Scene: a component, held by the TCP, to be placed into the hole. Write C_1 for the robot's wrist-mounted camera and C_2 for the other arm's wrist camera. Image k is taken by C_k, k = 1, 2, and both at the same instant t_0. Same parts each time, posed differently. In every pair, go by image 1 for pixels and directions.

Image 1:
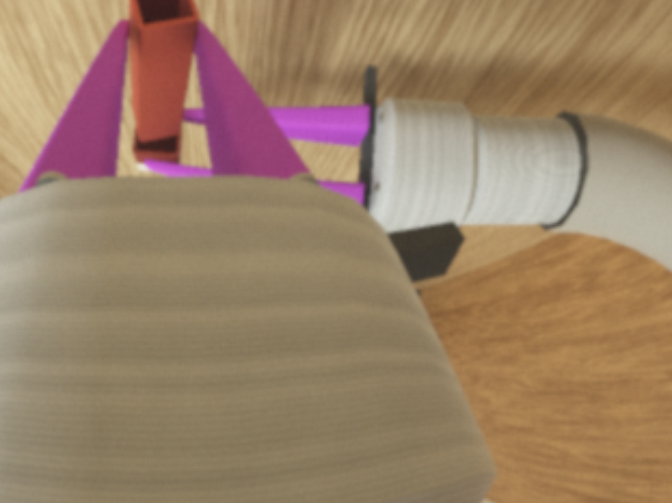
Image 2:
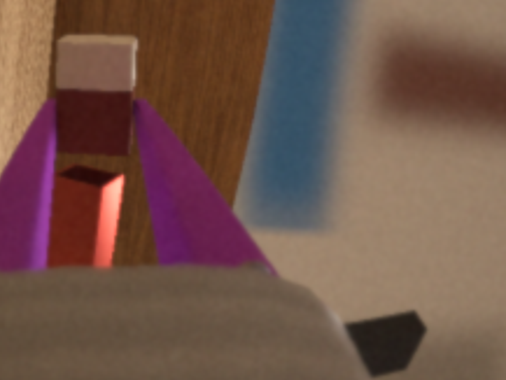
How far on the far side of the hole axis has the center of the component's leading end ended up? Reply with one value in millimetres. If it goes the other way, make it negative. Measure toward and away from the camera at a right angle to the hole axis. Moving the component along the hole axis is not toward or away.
2.8
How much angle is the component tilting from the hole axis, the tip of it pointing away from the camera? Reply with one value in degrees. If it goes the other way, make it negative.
-3.5
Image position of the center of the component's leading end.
(155, 119)

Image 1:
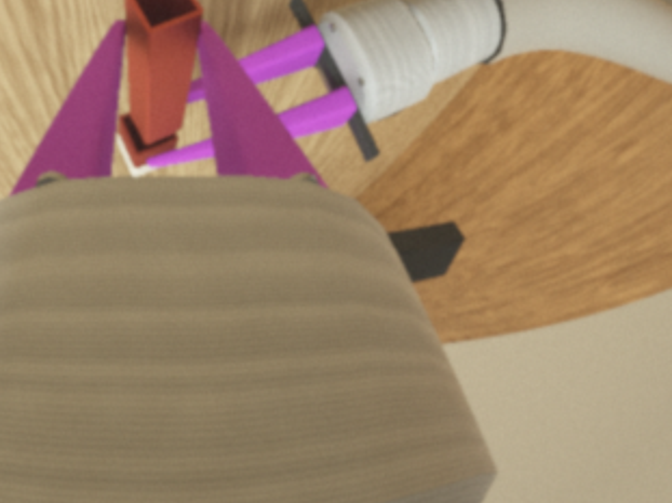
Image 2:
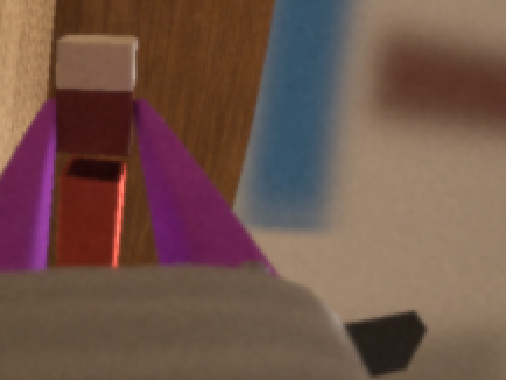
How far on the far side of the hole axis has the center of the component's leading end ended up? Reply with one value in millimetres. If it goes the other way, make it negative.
1.8
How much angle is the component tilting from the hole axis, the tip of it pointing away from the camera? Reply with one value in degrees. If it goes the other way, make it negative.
-0.5
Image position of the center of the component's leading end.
(155, 119)

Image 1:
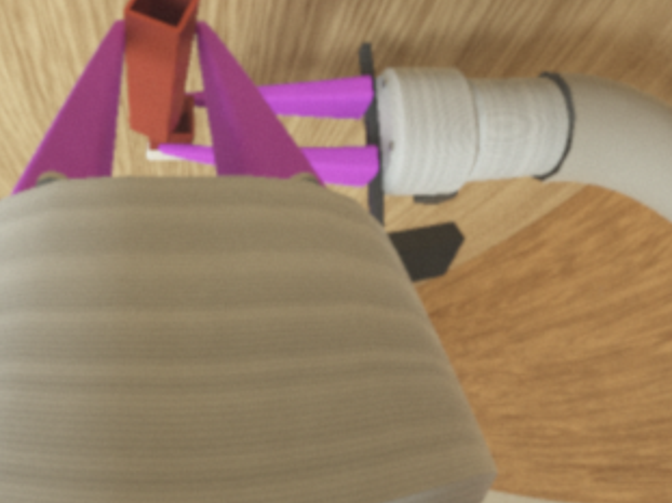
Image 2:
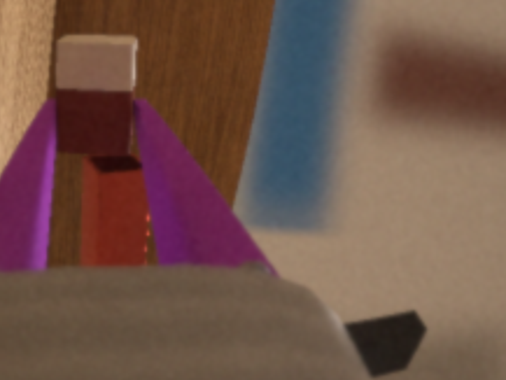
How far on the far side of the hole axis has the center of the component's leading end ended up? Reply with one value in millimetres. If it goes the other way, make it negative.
-7.6
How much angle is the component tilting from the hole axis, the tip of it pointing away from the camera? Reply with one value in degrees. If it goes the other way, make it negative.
0.0
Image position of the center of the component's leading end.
(155, 119)
